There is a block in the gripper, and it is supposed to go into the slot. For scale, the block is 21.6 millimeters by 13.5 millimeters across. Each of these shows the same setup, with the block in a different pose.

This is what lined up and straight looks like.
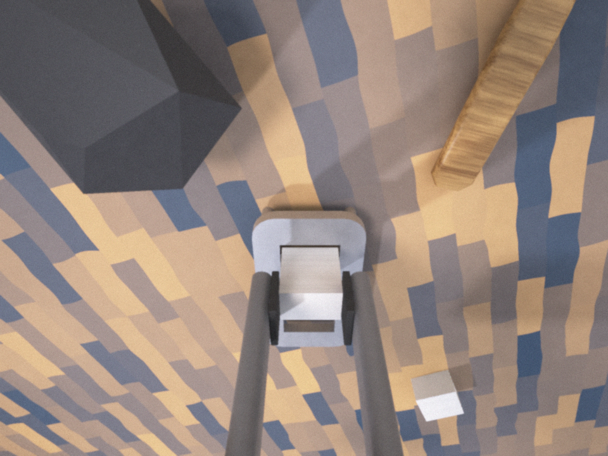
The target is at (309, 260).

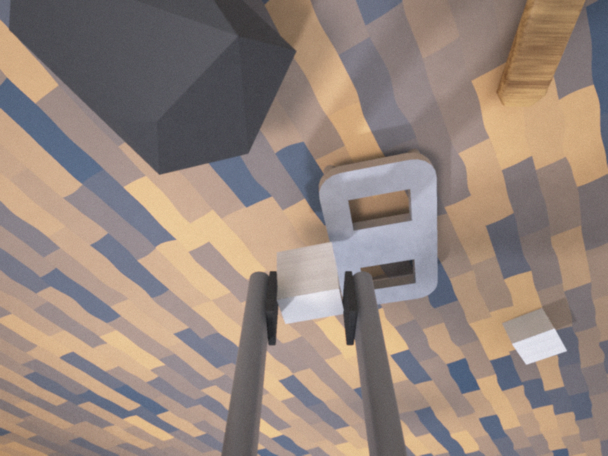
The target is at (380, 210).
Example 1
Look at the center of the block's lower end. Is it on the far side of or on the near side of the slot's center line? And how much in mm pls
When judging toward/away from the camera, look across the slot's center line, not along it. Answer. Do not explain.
11.9 mm to the far side
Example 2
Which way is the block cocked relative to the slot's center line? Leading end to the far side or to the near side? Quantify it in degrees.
0.1° to the far side
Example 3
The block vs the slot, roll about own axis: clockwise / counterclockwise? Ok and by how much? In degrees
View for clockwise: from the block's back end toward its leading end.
0.8° clockwise
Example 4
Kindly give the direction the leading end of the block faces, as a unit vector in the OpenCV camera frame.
[-0.05, -0.62, 0.78]

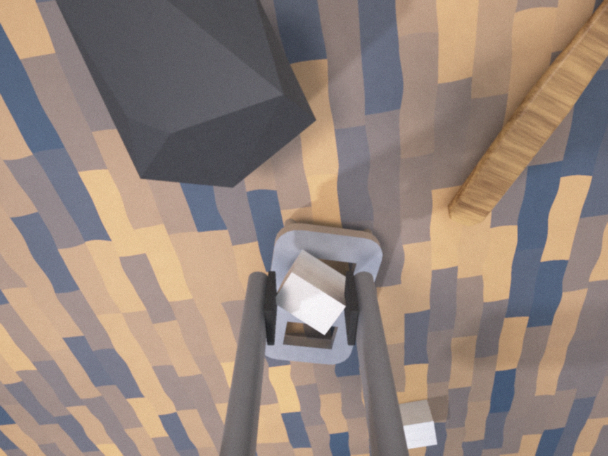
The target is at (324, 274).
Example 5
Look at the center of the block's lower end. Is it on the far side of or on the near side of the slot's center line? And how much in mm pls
2.5 mm to the near side
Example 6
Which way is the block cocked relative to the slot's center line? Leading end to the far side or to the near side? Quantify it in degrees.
17.6° to the far side
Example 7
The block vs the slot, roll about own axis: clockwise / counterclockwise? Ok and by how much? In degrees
21.2° clockwise
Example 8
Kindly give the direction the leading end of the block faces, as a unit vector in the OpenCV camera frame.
[0.15, -0.26, 0.95]
